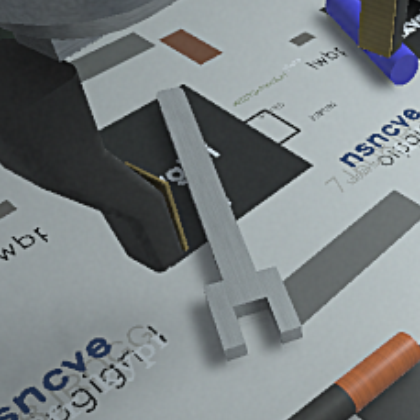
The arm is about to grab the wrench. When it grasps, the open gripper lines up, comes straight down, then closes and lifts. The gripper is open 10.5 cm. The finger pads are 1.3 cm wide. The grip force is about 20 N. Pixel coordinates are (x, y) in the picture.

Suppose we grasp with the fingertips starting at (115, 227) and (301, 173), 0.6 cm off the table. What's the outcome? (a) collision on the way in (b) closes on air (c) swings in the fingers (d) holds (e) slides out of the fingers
d
